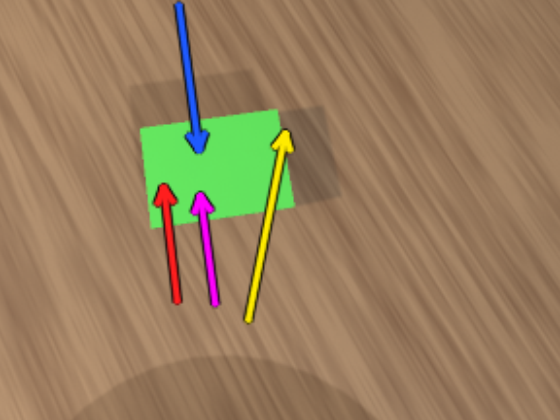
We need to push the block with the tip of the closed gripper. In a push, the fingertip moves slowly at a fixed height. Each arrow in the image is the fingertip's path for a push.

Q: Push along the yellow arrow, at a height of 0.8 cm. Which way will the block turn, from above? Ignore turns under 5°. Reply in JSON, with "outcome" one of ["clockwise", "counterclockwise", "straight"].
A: {"outcome": "counterclockwise"}
